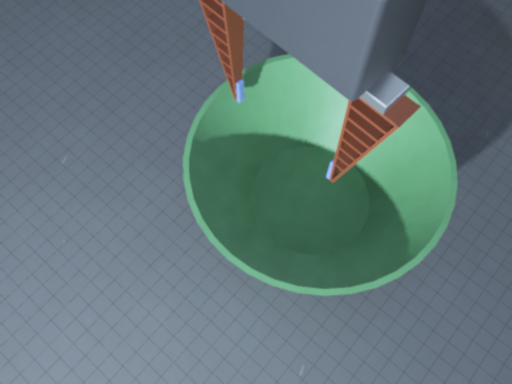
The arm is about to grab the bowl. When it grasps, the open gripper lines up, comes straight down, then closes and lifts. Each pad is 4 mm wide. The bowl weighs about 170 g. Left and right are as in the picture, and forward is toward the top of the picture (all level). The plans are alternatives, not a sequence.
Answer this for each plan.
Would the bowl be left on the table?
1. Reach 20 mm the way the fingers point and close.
Yes
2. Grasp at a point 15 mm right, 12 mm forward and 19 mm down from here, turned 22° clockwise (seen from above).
Yes
